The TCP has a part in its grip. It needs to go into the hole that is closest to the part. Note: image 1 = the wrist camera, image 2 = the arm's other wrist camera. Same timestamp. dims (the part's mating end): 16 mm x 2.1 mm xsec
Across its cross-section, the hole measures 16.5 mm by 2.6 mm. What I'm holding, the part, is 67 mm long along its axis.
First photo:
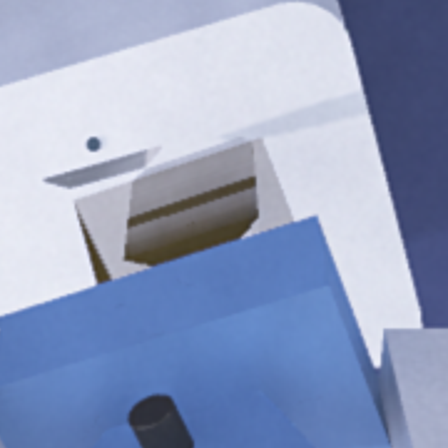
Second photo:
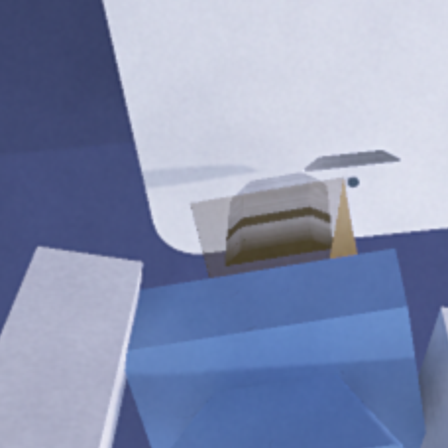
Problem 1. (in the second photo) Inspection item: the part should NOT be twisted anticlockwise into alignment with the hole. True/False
True
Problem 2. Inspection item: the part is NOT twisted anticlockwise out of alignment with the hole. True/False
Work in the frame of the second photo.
False
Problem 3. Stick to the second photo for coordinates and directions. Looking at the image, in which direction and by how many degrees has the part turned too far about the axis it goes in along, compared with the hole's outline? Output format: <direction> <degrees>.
counterclockwise 4
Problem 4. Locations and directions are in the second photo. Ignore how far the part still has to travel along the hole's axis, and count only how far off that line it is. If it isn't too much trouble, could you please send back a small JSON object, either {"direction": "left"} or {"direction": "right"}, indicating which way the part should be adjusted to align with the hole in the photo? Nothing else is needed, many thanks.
{"direction": "right"}
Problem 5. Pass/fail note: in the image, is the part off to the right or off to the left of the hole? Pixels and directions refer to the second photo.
Off to the left
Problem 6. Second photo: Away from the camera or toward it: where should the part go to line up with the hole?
Toward it
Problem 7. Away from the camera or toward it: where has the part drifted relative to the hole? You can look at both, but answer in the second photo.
Away from it
